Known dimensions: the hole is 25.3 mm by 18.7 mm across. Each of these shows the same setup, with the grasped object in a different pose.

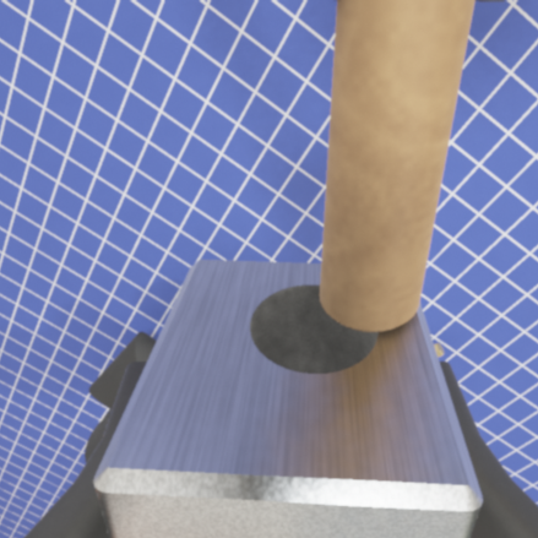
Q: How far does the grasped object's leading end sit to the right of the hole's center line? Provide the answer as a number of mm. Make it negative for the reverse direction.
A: 8.0
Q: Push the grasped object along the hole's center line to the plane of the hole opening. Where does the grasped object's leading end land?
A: (368, 299)

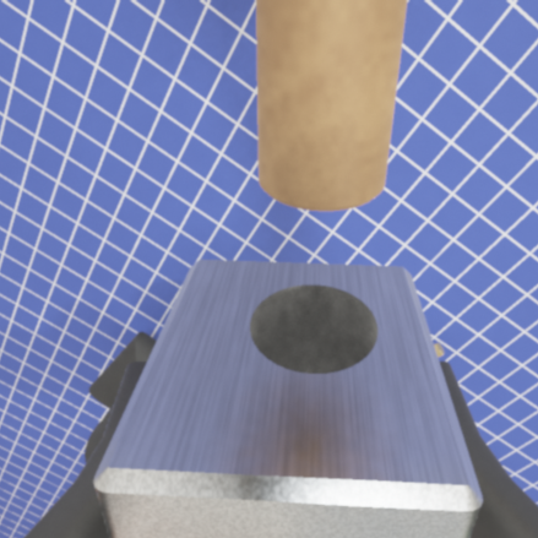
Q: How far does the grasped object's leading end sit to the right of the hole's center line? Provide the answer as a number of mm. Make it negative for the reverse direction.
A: 0.0
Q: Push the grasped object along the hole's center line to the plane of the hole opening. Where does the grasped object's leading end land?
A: (313, 323)

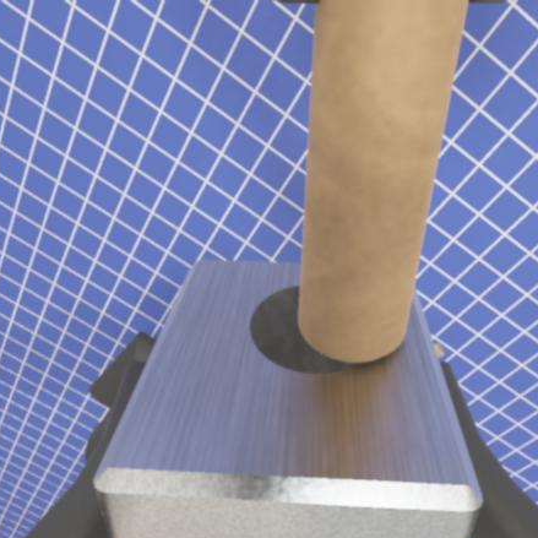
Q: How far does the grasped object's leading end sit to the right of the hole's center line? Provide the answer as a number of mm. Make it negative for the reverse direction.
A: 5.5
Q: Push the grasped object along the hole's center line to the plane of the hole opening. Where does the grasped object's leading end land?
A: (351, 324)

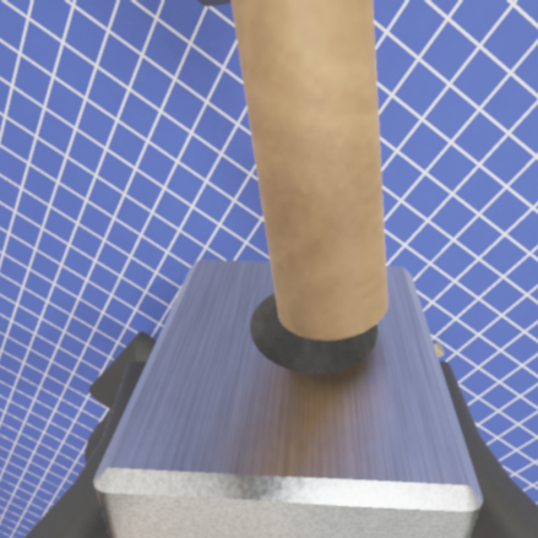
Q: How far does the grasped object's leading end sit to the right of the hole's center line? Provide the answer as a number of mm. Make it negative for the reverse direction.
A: 2.6
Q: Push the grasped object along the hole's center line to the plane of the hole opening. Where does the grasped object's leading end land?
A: (331, 325)

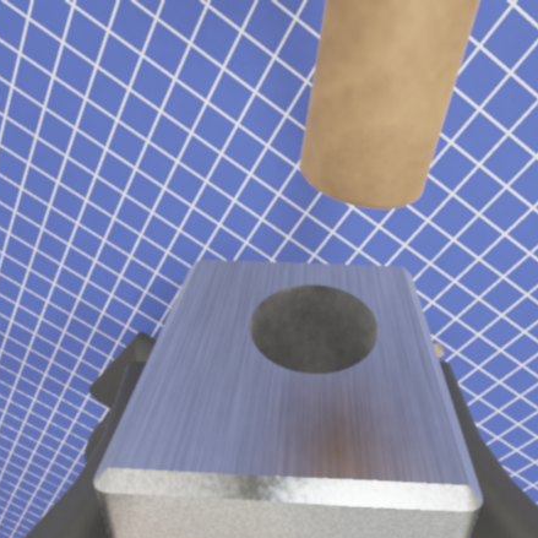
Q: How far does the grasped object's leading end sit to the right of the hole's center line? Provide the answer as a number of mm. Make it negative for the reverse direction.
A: 4.8
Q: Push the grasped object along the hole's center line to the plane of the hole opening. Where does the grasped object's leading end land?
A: (346, 320)

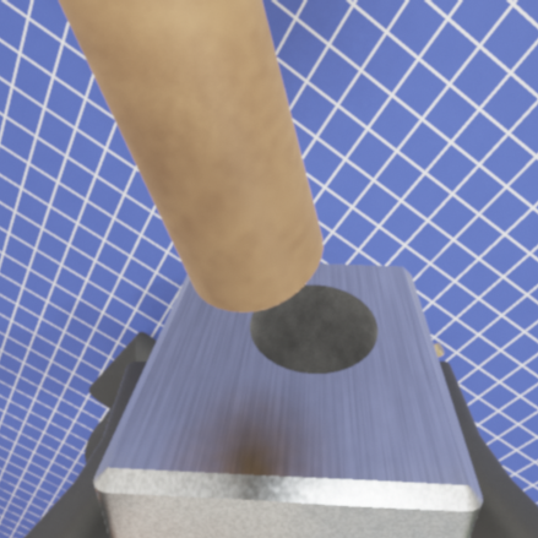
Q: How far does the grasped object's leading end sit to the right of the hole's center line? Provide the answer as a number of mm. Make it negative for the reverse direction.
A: -7.5
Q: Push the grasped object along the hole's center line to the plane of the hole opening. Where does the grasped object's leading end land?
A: (258, 364)

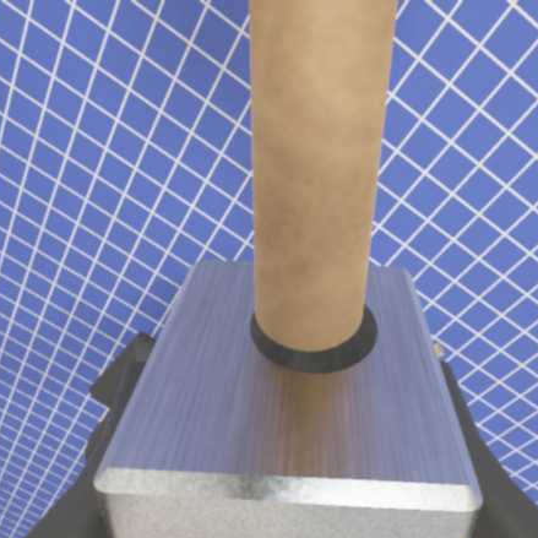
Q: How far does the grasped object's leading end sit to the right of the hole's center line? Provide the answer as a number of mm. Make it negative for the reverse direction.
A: -0.9
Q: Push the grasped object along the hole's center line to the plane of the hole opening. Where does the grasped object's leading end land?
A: (308, 319)

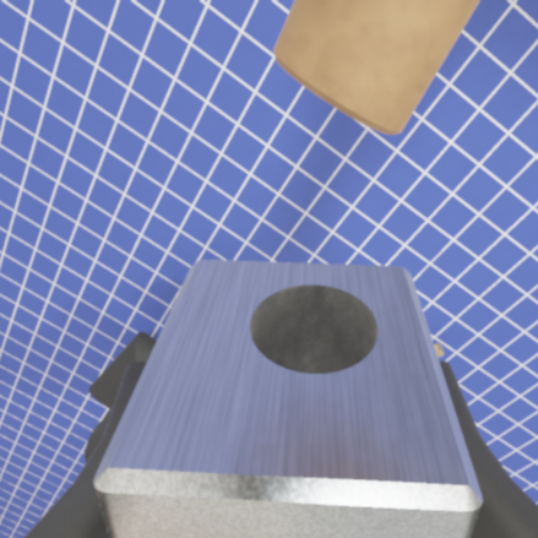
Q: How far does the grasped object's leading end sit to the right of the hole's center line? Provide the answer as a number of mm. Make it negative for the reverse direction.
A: 1.0
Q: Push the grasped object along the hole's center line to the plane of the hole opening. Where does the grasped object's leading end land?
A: (319, 331)
